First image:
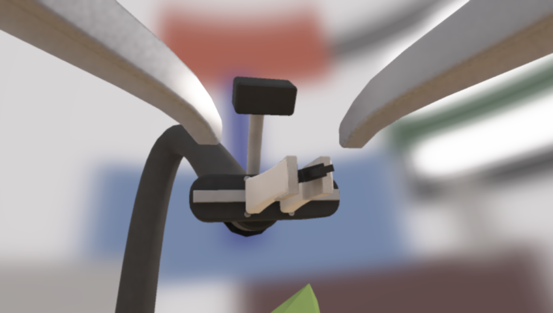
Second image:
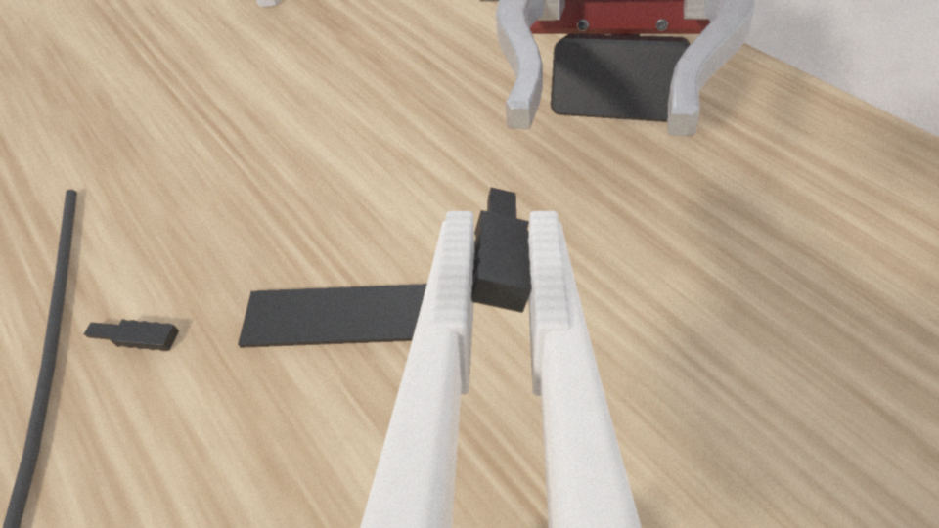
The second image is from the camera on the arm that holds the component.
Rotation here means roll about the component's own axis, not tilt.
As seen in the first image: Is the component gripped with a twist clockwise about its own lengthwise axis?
No

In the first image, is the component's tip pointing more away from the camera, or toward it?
Toward

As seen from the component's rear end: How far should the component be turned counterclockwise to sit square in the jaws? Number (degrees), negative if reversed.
15
